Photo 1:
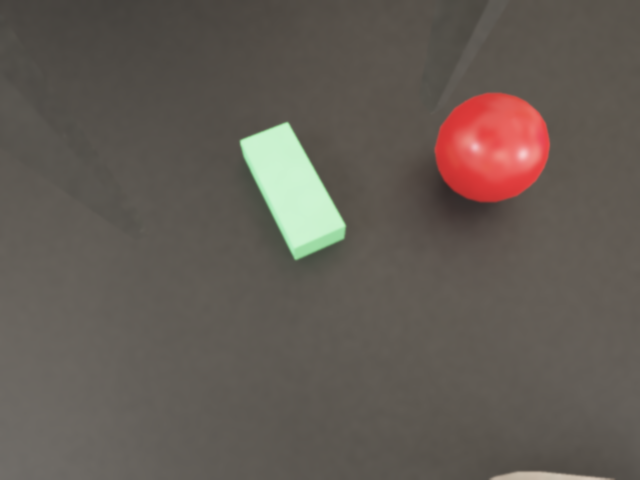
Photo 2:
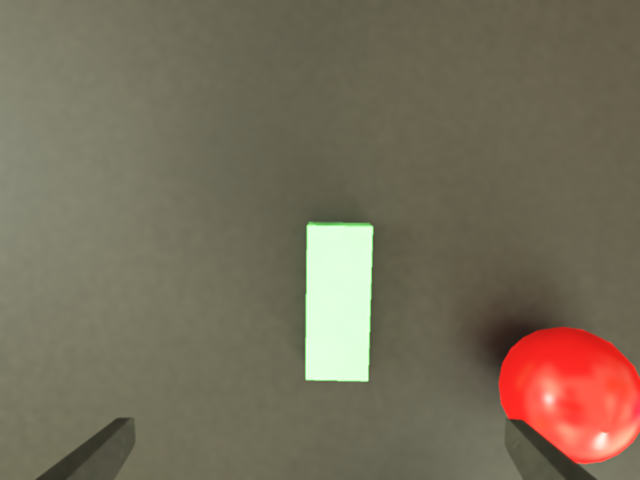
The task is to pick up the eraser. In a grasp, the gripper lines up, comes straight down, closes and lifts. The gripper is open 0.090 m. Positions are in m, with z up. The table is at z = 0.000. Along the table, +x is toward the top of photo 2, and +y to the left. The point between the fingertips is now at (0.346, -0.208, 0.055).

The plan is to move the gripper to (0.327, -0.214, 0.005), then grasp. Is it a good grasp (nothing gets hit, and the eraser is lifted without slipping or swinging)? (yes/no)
no

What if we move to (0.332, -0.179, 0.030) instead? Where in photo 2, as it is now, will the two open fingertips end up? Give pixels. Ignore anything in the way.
(78, 426) and (375, 427)

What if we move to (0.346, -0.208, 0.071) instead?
(102, 471) and (534, 473)
